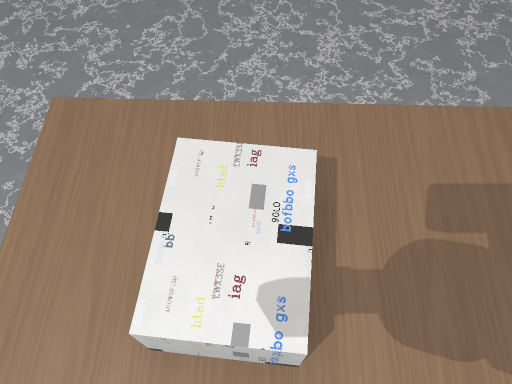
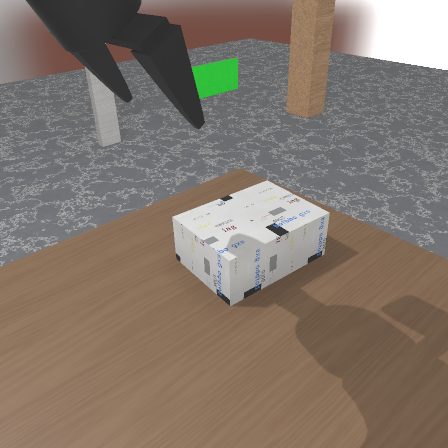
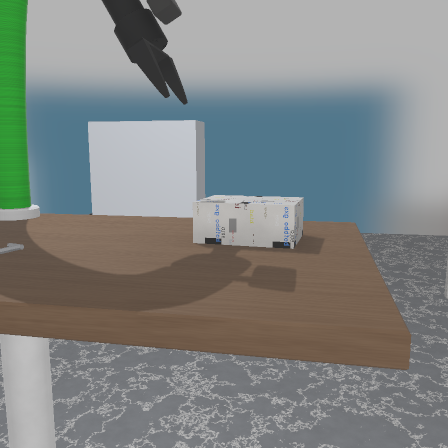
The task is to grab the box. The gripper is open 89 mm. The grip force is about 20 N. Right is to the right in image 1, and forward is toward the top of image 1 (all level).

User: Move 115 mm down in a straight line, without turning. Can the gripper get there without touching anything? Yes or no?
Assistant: Yes
